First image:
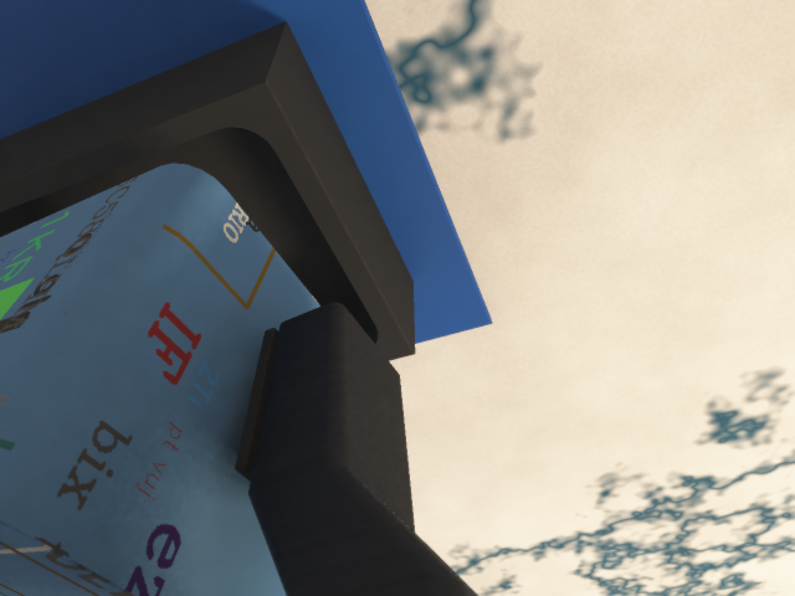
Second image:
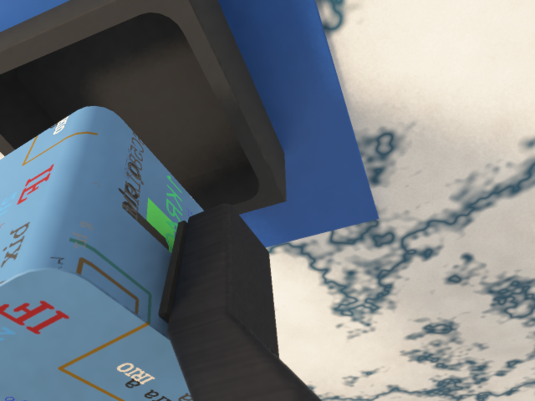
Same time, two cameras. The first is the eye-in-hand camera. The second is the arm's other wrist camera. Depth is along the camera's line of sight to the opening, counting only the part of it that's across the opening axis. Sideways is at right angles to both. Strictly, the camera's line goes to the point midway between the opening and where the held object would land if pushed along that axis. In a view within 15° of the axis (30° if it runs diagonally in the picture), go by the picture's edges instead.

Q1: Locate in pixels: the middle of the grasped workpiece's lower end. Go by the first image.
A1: [182, 346]

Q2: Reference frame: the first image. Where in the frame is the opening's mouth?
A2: [199, 290]

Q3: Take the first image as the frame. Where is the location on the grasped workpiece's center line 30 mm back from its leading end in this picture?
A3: [91, 517]

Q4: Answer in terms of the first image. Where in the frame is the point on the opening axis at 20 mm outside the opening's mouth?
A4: [175, 362]

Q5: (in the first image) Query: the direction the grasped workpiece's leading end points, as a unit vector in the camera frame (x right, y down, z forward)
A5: [0.17, -0.71, 0.68]

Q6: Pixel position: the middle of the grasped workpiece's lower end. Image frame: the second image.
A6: [90, 243]

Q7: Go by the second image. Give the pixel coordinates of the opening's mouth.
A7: [128, 148]

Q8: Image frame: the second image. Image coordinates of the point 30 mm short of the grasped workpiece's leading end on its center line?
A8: [68, 348]

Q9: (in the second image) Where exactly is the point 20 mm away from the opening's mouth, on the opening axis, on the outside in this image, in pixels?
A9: [107, 195]

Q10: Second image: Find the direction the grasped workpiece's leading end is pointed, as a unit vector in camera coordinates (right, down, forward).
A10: [-0.17, -0.62, 0.77]

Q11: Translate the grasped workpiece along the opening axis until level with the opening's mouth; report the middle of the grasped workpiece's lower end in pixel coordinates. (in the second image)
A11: [117, 178]

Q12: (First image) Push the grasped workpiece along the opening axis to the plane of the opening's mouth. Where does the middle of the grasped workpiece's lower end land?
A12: [215, 248]

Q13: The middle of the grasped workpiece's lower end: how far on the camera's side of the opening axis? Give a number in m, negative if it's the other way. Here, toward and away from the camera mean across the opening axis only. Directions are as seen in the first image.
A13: 0.0120

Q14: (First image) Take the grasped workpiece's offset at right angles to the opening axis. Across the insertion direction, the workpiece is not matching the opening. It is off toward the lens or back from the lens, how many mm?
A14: Toward the lens, 12.0 mm.

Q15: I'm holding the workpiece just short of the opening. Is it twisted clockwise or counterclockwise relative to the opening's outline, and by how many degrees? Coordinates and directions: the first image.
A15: Counterclockwise, 7.1 degrees.

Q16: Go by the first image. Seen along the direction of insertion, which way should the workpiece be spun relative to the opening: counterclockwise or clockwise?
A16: It should be spun clockwise.

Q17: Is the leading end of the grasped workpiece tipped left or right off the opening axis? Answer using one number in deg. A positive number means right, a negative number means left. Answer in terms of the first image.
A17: 7.8

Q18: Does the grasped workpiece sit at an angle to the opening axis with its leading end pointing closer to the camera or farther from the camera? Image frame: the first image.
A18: closer

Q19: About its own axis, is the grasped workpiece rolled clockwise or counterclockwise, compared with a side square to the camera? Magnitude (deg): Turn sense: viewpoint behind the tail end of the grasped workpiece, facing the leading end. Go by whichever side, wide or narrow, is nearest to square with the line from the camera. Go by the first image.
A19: clockwise, 31.7°
